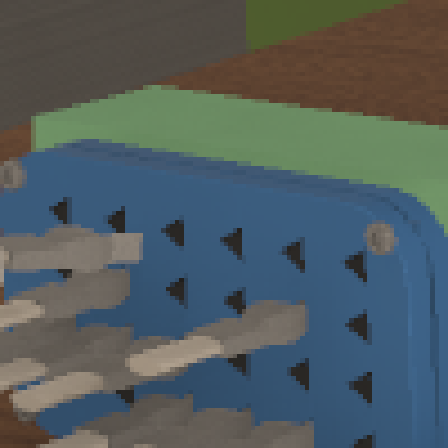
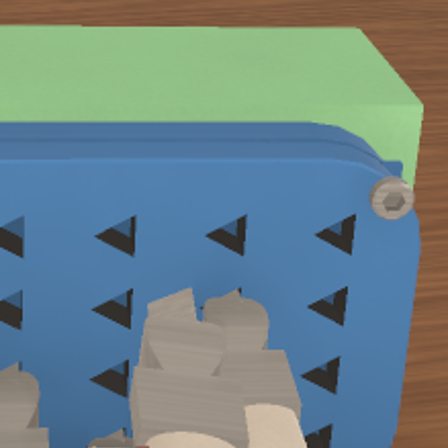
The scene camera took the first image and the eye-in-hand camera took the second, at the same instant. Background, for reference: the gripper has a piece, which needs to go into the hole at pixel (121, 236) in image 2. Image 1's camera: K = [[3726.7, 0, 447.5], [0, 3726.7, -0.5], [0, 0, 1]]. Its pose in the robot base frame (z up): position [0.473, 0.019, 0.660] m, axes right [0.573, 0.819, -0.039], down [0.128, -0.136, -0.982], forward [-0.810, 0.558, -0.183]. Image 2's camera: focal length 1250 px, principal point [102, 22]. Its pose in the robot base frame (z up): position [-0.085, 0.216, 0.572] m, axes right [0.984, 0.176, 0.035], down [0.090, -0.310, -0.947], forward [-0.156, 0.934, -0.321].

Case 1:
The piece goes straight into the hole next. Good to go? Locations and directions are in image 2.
No. Swing the piece's rear end 3° right and 9° away from the camera, pivoting on its tip. Roll it 6° counterclockwise, as seen from its rear end. Shift the piece 5 mm left and 6 mm away from the camera. Then guide it straight in.
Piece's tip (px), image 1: [136, 244]
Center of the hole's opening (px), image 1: [234, 243]
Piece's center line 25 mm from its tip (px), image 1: [26, 252]
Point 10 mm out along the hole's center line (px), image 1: [197, 254]
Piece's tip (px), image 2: [174, 306]
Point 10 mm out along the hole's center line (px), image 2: [128, 273]
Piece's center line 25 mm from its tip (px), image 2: [187, 413]
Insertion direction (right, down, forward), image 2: [-0.08, -0.32, 0.94]
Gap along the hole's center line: 29 mm
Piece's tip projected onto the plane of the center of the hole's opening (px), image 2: [146, 193]
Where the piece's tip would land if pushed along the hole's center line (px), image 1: [245, 211]
